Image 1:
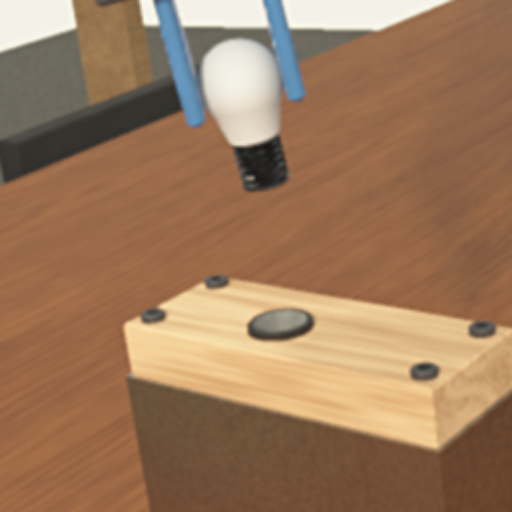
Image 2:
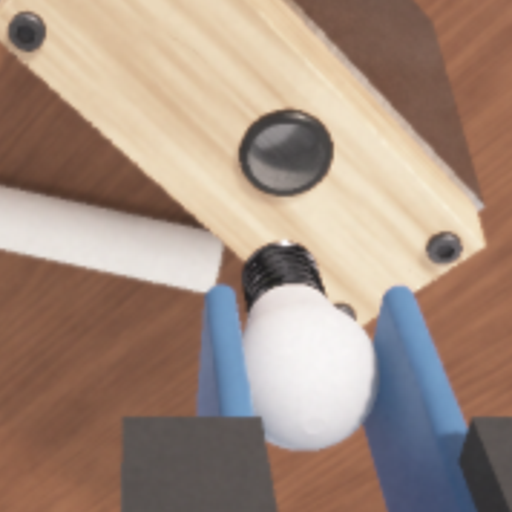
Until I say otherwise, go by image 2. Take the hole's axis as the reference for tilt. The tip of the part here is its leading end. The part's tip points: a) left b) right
a

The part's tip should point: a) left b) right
b

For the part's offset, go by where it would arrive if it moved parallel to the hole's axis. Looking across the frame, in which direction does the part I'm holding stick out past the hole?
To the left.

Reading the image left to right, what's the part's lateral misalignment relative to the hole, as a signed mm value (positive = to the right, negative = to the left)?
-1.2 mm
